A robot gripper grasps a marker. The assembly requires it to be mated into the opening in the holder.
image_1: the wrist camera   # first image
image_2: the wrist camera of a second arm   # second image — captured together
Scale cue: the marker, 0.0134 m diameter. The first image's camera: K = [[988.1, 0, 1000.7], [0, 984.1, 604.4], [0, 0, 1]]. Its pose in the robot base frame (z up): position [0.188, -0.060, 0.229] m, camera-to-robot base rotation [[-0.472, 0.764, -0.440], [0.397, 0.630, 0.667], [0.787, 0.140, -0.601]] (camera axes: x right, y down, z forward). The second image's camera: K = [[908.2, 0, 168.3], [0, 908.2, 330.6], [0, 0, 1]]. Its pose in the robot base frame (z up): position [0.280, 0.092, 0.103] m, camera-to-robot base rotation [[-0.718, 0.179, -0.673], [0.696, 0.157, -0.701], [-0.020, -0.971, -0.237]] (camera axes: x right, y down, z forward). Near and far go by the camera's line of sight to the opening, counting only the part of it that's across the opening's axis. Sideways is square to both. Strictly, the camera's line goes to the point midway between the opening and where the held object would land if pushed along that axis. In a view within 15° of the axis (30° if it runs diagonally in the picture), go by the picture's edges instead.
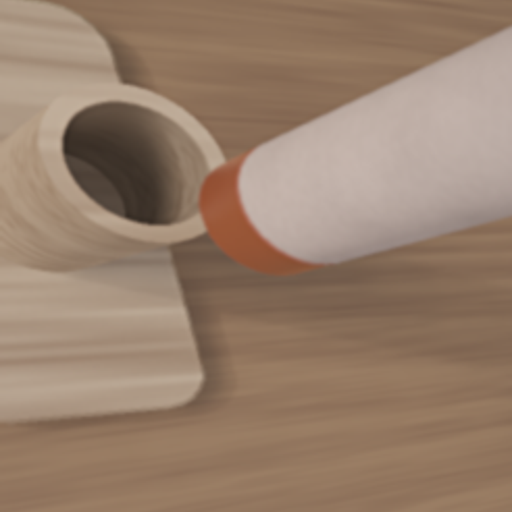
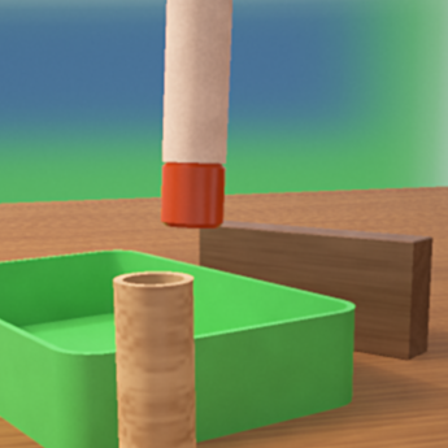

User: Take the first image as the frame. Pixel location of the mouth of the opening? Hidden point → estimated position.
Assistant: (140, 164)
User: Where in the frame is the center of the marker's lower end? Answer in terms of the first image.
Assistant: (263, 219)
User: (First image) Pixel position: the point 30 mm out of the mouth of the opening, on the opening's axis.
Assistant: (216, 127)
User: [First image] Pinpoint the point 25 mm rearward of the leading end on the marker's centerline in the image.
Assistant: (354, 186)
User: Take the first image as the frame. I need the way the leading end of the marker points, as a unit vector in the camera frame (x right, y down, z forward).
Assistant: [-0.82, -0.08, 0.57]
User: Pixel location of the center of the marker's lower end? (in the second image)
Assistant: (192, 226)
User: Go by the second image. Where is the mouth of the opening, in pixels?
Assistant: (153, 278)
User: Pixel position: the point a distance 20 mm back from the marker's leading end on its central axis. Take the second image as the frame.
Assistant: (195, 131)
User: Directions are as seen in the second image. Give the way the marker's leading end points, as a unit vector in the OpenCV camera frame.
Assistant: [-0.03, 0.98, 0.18]
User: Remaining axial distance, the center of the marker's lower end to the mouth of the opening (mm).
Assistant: 12.3 mm
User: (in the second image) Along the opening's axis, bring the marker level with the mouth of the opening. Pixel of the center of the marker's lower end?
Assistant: (192, 283)
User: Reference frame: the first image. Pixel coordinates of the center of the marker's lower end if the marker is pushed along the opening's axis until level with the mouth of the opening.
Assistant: (231, 228)
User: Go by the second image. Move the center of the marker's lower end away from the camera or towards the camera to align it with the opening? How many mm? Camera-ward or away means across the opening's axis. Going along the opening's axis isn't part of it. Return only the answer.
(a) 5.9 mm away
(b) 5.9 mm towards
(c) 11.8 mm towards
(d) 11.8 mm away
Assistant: a
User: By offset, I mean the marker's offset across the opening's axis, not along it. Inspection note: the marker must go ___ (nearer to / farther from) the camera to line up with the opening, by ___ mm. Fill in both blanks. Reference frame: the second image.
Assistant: Farther from, 5.9 mm
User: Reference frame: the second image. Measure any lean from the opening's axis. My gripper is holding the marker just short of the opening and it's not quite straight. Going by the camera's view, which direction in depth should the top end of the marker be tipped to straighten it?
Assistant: Toward the camera
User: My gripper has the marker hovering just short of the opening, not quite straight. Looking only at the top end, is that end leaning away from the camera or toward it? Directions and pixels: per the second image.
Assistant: Away from the camera.
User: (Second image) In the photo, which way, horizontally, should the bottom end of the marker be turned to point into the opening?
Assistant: Right
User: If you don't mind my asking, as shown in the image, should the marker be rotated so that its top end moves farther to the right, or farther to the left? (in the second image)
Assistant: Its top end should move 3° farther to the left.
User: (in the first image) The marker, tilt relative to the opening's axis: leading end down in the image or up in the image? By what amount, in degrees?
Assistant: 1° down
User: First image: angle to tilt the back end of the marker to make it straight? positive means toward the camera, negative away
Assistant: +4°
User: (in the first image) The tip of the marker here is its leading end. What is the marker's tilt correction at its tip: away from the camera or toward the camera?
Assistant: The tip needs 4° away from the camera.
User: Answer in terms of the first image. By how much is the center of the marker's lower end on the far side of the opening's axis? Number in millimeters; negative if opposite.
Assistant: 4.2
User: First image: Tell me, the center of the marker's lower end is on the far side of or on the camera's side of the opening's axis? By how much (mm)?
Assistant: 4.2 mm to the far side
